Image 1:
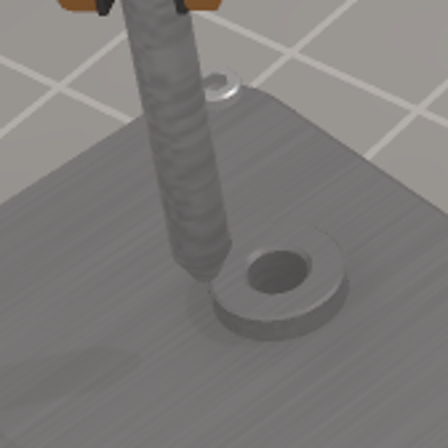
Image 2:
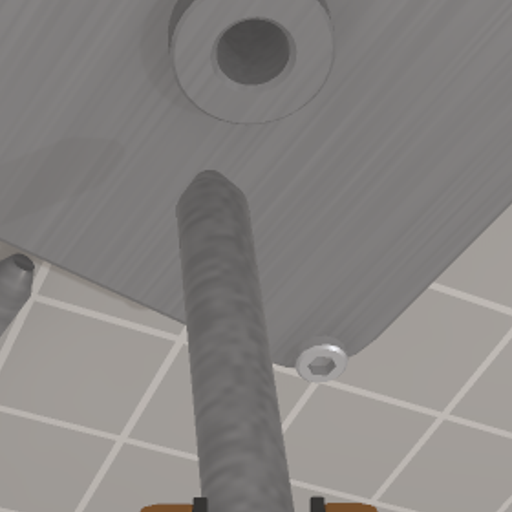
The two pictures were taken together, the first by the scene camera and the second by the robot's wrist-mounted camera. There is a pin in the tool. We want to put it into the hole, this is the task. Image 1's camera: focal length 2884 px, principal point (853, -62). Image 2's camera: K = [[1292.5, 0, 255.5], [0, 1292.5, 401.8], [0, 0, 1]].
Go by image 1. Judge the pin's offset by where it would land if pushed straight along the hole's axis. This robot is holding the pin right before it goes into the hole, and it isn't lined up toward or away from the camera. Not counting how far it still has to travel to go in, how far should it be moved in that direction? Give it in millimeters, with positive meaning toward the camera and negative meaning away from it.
-6 mm
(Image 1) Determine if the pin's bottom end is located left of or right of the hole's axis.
left
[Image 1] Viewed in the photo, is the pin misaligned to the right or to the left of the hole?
Left
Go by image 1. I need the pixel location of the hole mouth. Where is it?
(276, 268)
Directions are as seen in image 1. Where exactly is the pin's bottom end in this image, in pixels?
(205, 271)
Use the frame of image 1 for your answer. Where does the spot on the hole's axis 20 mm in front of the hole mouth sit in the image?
(256, 146)
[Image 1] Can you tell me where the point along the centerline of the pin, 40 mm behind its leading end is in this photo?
(156, 7)
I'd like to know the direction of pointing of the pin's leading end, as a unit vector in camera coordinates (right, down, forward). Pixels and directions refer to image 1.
[-0.01, 0.78, 0.63]
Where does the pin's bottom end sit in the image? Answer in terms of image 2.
(209, 183)
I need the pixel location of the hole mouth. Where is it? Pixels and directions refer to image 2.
(253, 56)
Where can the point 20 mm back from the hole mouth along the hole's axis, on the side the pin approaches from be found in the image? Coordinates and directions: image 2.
(275, 178)
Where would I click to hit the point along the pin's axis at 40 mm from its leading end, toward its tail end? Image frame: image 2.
(246, 497)
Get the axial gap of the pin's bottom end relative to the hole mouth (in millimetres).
8 mm
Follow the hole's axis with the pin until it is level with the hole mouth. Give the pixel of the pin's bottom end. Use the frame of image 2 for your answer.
(203, 136)
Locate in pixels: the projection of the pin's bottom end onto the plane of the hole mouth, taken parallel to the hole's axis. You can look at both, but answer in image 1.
(214, 320)
